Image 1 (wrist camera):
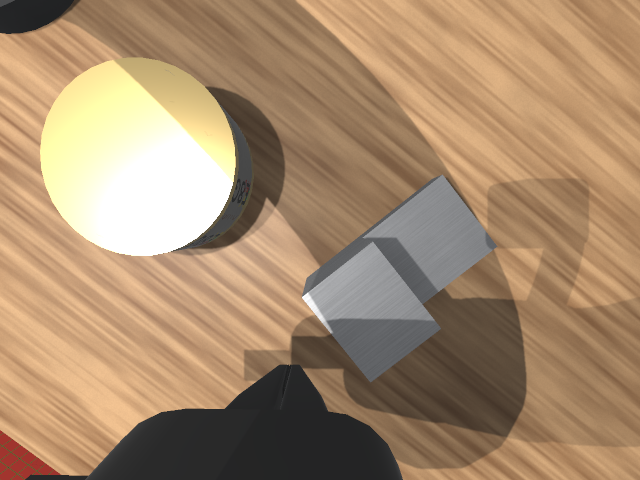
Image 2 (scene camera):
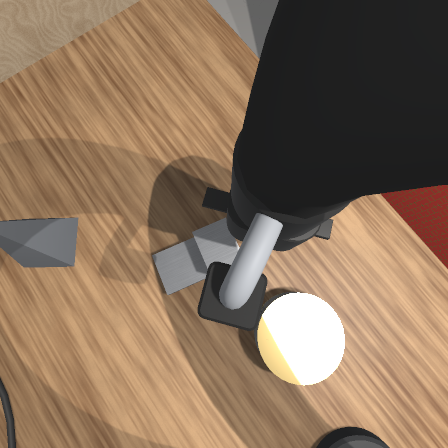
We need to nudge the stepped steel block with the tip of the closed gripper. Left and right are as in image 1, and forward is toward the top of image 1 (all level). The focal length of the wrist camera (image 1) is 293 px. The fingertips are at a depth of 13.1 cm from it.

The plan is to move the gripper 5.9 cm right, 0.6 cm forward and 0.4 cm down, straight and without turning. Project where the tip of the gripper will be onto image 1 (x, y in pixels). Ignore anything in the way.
(420, 356)

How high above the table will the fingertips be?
3.3 cm

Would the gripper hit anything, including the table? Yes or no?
Yes

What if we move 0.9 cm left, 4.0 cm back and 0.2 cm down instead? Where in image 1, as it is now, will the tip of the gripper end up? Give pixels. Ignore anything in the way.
(271, 453)

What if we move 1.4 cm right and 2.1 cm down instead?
(320, 350)

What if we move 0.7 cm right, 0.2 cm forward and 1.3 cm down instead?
(306, 355)

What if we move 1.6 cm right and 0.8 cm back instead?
(325, 388)
